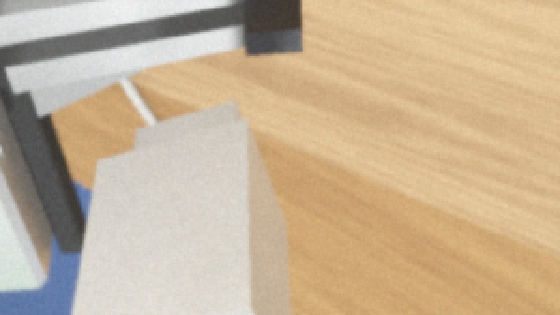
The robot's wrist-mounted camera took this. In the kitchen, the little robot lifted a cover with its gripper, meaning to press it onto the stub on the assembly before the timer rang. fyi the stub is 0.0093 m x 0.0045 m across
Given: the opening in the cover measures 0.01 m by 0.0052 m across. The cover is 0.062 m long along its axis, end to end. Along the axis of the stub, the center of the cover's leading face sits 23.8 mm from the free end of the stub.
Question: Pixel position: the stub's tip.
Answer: (273, 43)
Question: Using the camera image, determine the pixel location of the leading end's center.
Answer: (196, 142)
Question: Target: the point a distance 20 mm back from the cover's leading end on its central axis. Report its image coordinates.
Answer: (192, 236)
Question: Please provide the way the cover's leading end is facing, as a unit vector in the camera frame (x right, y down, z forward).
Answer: [0.04, -0.76, 0.65]
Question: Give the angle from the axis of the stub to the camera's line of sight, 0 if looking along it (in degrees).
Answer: 36
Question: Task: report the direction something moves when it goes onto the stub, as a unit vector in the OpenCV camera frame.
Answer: [0.06, -0.81, 0.58]
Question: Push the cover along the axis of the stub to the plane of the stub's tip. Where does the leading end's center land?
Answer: (203, 42)
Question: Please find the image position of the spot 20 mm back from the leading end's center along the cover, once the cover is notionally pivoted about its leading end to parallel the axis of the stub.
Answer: (189, 246)
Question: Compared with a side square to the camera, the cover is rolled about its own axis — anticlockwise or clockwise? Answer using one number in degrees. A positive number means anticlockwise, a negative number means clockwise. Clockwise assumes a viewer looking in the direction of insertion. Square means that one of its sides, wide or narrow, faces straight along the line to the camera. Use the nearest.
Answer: 22
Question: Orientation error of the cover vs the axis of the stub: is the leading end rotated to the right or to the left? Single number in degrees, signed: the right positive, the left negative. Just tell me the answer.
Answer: -1
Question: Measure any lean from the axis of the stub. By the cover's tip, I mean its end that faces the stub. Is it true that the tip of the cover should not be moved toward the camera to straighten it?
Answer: No
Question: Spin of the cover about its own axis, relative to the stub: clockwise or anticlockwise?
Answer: anticlockwise
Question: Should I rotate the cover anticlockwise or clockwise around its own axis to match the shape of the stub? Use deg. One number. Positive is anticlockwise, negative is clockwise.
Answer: -13
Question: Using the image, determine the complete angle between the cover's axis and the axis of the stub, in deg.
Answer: 5
